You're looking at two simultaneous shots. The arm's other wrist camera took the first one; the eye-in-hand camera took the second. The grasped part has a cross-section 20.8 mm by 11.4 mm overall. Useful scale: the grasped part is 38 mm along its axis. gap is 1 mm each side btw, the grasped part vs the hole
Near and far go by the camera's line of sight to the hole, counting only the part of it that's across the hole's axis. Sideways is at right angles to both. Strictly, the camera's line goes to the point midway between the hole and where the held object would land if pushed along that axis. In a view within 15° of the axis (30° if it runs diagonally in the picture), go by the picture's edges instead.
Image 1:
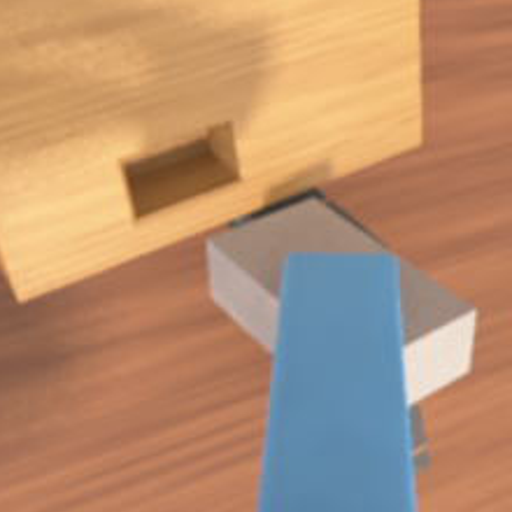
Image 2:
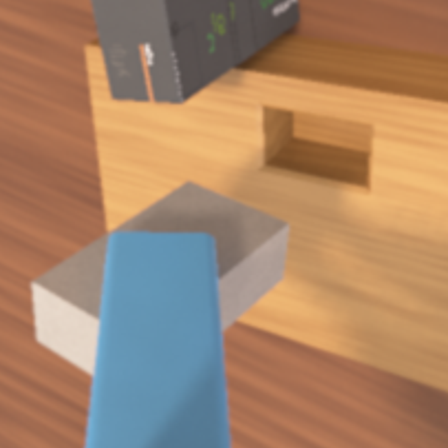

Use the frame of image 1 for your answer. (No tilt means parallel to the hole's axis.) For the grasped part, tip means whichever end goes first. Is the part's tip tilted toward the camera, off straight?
Yes.
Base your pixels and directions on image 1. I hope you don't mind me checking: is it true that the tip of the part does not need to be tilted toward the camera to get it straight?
Yes
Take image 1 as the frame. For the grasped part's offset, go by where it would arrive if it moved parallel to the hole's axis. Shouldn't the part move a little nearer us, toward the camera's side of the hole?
No
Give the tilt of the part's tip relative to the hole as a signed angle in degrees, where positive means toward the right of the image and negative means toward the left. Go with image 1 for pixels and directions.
-5°
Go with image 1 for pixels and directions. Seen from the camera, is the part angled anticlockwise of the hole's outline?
No
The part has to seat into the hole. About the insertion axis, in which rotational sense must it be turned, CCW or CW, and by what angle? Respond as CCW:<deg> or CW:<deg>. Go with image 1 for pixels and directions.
CCW:5
